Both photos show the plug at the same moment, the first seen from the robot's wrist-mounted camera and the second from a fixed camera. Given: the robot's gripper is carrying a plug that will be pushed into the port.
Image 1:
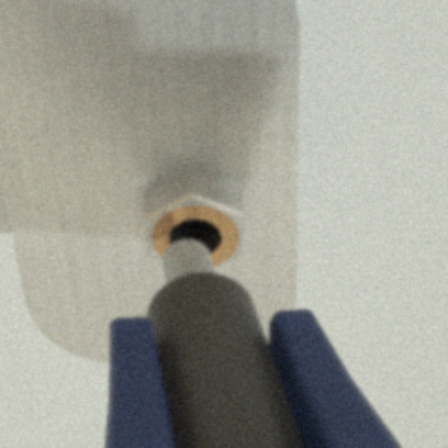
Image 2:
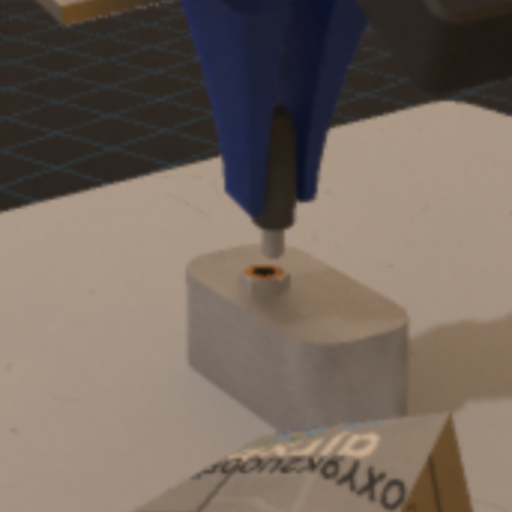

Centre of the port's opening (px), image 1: (195, 237)
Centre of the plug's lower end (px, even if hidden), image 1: (185, 256)
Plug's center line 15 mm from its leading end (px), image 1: (207, 345)
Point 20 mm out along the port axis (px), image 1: (205, 383)
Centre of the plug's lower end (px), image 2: (272, 254)
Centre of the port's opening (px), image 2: (264, 271)
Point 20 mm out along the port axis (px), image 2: (263, 198)
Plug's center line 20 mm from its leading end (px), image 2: (273, 189)
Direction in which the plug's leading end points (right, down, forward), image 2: [0.04, 0.92, 0.40]
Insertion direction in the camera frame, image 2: [0.03, 0.98, 0.18]
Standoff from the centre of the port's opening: 5.2 mm
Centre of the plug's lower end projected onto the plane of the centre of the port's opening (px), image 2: (273, 273)
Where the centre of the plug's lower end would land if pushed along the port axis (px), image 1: (183, 223)

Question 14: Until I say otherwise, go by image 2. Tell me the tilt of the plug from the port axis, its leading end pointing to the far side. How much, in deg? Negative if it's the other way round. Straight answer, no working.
13

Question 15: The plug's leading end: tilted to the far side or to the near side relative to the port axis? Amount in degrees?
13° to the far side

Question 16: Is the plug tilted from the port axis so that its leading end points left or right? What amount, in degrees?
1° left

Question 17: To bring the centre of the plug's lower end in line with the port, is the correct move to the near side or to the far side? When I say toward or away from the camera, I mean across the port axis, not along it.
Far side

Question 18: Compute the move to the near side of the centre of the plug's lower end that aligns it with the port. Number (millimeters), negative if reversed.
-1.2
